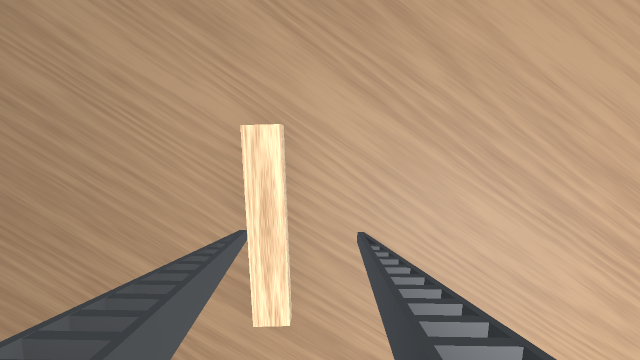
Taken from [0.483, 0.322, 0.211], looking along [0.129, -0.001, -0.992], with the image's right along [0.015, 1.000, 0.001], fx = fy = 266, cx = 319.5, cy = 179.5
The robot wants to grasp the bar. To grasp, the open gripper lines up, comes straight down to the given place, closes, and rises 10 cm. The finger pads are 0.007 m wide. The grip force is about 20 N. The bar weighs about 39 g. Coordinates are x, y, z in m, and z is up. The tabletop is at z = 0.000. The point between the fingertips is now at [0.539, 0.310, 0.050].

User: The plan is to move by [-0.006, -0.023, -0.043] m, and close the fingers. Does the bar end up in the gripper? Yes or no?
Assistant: Yes

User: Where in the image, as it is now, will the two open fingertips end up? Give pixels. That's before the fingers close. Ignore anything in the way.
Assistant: [231, 209] and [319, 211]

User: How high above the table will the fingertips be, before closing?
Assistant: 0.008 m

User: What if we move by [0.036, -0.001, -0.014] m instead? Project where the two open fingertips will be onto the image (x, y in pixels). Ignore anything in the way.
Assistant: [253, 278] and [352, 280]

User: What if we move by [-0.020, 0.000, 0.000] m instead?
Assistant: [245, 204] and [357, 206]

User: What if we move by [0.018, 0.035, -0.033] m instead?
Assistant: [305, 242] and [396, 243]

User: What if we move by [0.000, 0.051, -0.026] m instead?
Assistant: [327, 221] and [422, 223]

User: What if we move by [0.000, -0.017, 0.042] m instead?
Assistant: [185, 265] and [332, 268]

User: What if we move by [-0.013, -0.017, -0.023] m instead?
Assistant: [230, 206] and [328, 208]

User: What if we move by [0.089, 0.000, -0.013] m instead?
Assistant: [258, 348] and [354, 350]

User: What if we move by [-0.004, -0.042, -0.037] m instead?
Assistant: [204, 214] and [295, 216]
